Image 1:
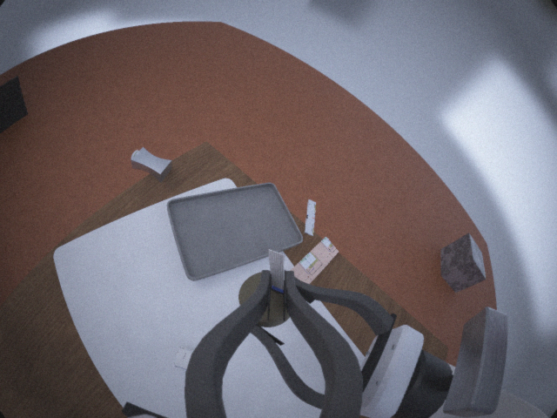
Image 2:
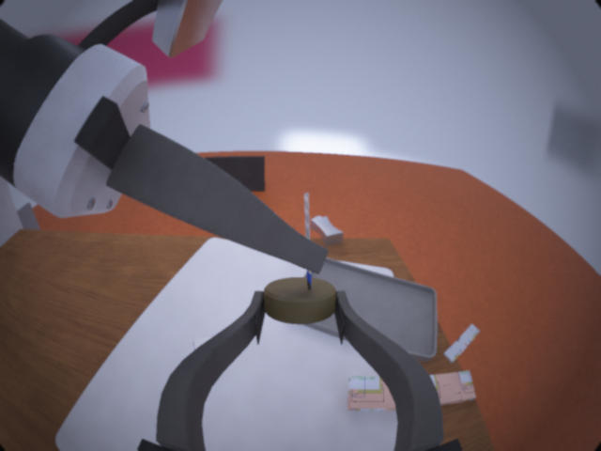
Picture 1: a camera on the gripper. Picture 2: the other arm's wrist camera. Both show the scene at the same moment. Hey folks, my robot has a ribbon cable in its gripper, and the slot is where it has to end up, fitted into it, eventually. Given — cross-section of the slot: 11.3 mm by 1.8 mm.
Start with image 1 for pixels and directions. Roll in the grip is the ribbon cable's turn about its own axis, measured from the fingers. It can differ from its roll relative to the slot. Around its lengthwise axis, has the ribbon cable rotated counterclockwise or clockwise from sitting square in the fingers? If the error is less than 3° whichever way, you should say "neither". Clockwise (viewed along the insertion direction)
Clockwise
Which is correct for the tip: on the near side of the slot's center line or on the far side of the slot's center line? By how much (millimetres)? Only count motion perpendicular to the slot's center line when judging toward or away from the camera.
3.3 mm to the near side
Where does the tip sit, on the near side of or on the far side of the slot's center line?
Near side
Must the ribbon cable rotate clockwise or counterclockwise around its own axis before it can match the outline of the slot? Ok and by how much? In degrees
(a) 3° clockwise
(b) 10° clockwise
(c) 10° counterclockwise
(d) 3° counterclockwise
b
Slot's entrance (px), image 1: [273, 289]
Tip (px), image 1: [277, 292]
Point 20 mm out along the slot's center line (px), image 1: [272, 278]
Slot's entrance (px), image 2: [309, 286]
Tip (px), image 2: [309, 287]
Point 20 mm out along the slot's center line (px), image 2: [309, 257]
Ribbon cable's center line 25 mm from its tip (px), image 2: [308, 248]
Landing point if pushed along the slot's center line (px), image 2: [309, 289]
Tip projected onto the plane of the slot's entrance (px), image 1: [278, 293]
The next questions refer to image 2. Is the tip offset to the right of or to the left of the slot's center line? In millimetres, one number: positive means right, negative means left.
-0.1
